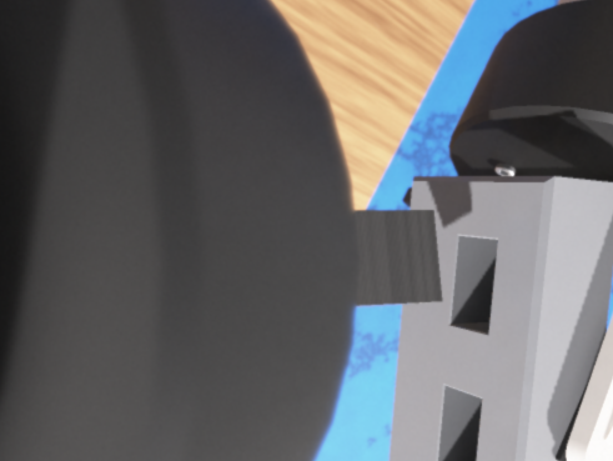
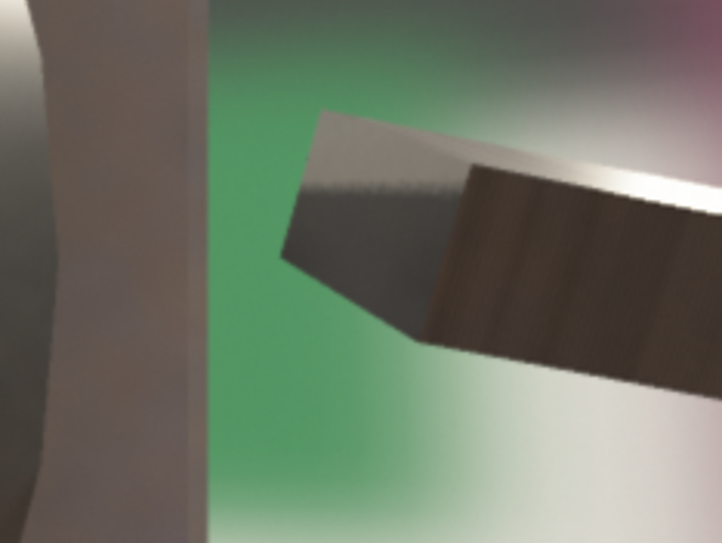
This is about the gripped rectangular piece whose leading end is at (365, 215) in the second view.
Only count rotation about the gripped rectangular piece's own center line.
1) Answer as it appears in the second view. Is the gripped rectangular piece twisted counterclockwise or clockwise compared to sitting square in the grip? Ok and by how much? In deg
clockwise, 6 degrees
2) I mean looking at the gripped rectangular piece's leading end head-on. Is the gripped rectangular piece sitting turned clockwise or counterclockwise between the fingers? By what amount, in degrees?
clockwise, 6 degrees
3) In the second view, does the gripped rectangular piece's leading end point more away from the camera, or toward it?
toward
